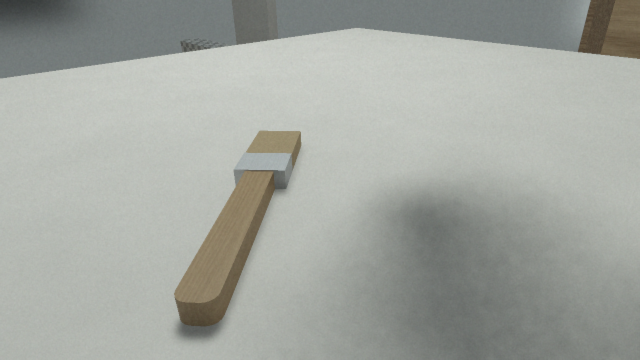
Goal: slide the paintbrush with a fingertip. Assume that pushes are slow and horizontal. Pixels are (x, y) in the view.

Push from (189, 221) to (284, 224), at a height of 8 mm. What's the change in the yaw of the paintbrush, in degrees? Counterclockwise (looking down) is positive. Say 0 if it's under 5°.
25
